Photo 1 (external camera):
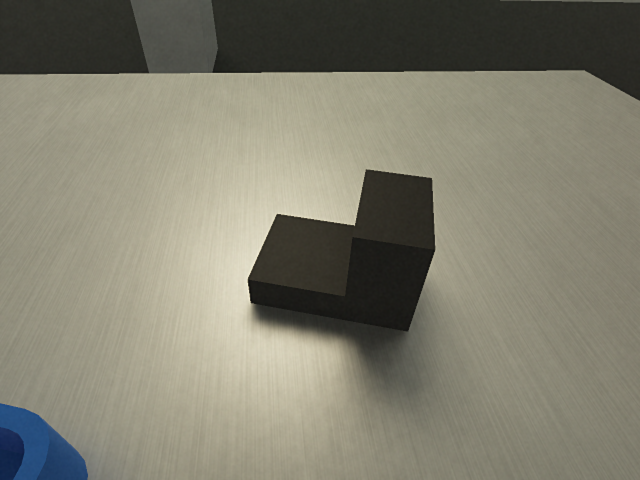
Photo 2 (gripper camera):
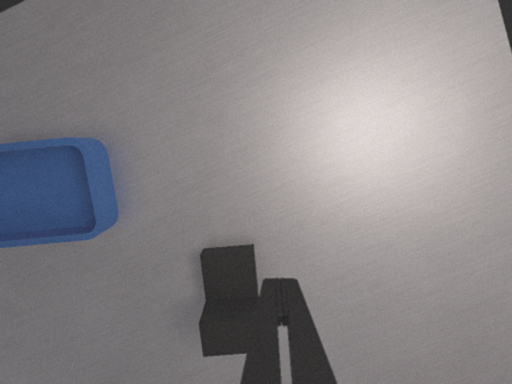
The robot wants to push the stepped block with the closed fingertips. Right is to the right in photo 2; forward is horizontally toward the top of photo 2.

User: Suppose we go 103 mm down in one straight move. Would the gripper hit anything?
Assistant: No
